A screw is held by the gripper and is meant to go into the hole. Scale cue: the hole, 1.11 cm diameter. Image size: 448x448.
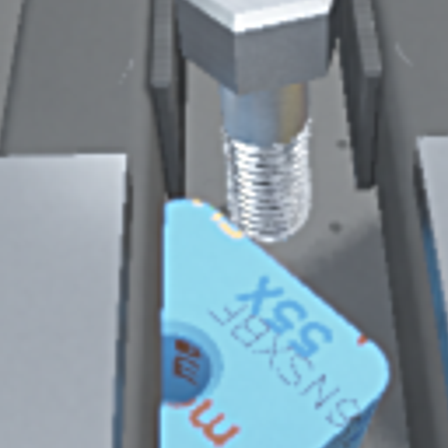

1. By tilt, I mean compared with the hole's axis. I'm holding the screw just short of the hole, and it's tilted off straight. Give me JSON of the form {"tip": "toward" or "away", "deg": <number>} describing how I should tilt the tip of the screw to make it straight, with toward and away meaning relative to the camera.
{"tip": "toward", "deg": 2}

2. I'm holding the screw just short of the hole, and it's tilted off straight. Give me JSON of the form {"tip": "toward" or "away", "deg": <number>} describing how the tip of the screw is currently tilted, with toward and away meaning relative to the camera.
{"tip": "away", "deg": 2}

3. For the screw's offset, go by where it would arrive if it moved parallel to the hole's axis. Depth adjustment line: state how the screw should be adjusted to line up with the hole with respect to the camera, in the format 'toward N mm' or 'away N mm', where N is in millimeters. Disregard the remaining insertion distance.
toward 10.8 mm

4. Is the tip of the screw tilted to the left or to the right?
The tip is tilted to the right.

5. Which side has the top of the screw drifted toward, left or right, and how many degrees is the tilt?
Left, 7°

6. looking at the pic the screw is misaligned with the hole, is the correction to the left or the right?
to the left

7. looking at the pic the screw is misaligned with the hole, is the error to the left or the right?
to the right
